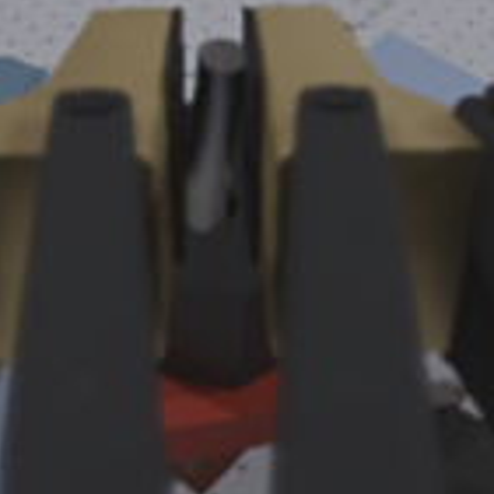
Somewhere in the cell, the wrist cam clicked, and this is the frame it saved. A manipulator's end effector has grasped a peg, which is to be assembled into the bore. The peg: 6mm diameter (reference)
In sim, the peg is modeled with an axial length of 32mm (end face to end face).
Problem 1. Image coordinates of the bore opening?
(218, 202)
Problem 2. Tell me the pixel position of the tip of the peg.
(202, 225)
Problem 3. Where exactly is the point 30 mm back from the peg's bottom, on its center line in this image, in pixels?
(221, 67)
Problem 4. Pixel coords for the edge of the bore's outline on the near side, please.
(219, 217)
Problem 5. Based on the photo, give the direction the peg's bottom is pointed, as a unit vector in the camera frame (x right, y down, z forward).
[-0.09, 0.72, 0.69]
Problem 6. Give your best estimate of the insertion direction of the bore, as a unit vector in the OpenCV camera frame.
[0.00, 0.69, 0.72]
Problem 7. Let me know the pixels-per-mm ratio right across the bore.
6.0
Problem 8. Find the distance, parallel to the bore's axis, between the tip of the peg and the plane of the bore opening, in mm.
14.1 mm
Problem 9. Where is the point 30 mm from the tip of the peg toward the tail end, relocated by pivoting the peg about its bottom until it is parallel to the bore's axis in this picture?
(196, 74)
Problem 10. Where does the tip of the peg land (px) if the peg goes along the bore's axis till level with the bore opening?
(204, 277)
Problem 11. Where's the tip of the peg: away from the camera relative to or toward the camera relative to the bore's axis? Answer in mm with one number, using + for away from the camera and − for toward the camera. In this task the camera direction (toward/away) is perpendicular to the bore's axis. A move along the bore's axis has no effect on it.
-14.5
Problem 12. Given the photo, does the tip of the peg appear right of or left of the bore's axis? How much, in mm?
left, 2.7 mm
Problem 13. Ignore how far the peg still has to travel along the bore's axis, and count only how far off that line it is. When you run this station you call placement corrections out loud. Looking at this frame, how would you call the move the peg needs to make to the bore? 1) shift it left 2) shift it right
2
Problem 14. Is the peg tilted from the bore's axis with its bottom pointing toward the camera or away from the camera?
toward
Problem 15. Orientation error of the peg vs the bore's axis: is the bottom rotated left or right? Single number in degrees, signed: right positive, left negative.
-5.5
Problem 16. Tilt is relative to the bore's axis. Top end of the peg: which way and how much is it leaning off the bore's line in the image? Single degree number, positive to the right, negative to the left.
5.5°
